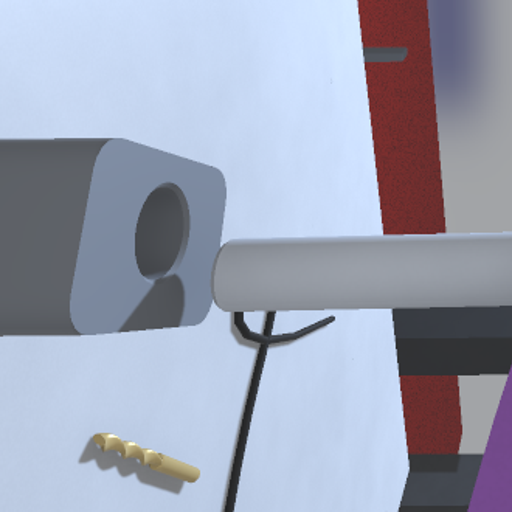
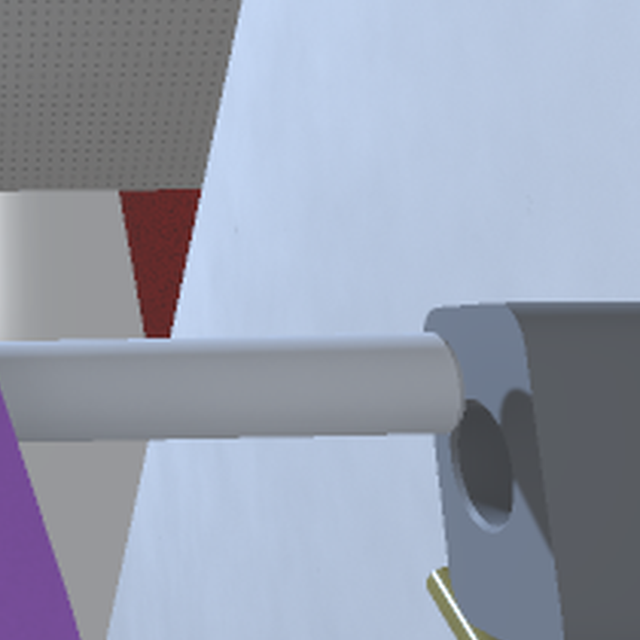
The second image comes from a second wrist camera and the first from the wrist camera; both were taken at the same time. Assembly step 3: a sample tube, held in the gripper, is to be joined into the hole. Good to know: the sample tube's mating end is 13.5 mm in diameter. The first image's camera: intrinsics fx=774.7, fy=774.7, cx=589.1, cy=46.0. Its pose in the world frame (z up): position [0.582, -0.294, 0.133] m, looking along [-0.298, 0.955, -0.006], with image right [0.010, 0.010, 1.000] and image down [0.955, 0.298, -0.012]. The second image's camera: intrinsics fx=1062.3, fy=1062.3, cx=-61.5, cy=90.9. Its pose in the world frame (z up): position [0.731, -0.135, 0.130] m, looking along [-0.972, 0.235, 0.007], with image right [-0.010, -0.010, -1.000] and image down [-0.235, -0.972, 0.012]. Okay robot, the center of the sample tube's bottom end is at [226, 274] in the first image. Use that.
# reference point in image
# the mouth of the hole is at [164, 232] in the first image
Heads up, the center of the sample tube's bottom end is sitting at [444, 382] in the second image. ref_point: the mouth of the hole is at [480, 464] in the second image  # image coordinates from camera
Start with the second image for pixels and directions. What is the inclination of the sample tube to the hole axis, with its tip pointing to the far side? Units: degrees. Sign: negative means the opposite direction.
-1
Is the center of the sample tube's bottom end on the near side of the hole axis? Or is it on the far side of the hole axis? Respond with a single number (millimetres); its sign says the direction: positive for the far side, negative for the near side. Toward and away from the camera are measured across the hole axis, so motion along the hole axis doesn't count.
-8.0
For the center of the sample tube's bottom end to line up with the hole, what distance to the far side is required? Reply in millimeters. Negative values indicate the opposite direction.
8.0
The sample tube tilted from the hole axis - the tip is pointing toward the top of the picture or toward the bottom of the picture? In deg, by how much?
up, 1°
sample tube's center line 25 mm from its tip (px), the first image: [356, 271]
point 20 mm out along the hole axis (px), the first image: [274, 231]
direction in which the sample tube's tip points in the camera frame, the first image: [-1.00, 0.03, 0.01]
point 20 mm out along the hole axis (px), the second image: [338, 465]
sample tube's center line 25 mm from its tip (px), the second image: [262, 386]
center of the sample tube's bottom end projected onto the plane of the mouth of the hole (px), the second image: [494, 381]
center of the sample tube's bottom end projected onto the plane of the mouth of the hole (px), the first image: [190, 275]
